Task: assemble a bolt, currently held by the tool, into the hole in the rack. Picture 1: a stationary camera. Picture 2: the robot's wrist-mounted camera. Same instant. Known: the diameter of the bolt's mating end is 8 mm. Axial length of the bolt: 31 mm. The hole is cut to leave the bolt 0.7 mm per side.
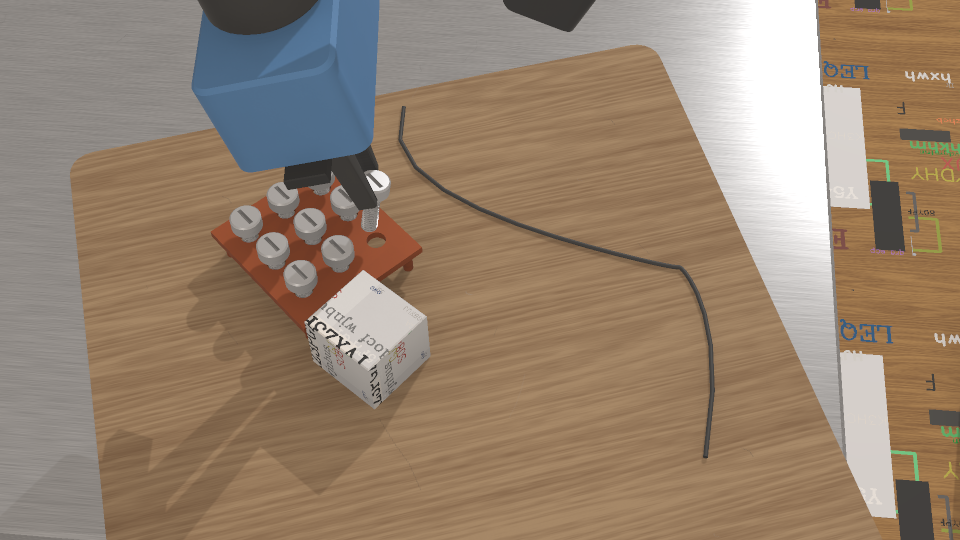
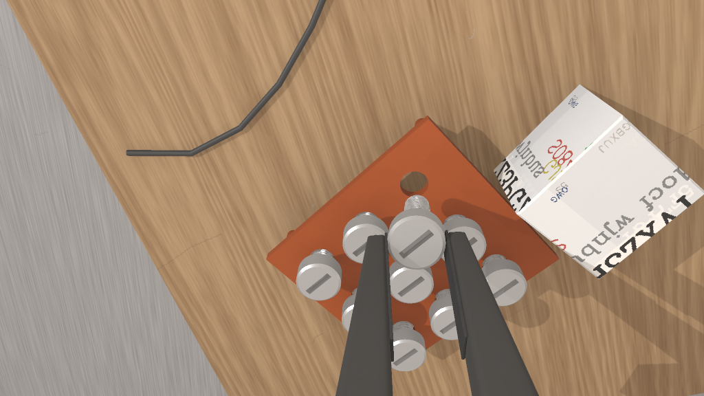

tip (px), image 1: (369, 226)
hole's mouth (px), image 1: (376, 240)
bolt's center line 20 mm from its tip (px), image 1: (372, 197)
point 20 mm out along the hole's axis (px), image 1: (372, 214)
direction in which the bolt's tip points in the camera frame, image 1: [-0.14, 0.65, 0.75]
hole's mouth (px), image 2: (414, 184)
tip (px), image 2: (417, 206)
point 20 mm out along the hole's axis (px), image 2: (419, 212)
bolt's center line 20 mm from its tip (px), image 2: (416, 228)
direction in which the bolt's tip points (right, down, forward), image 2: [0.12, -0.30, 0.95]
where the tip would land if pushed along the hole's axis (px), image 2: (414, 191)
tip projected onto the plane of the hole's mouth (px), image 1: (371, 240)

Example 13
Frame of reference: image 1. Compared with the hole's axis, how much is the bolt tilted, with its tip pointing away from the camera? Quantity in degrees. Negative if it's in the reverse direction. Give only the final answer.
-3.7

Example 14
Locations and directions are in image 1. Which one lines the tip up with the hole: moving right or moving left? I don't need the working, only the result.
right

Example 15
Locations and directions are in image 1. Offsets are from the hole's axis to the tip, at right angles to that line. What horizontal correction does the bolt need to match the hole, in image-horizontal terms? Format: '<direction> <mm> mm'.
right 2.4 mm

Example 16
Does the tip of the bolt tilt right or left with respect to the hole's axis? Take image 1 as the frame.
left

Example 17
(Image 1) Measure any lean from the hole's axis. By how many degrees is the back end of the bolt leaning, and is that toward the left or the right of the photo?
10.0°, toward the right.

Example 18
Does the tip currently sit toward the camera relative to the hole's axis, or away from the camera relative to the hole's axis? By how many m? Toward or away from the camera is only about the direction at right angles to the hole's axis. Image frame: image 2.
0.0024 m away

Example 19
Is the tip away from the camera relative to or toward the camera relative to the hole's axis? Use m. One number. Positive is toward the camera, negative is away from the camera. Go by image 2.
-0.0024
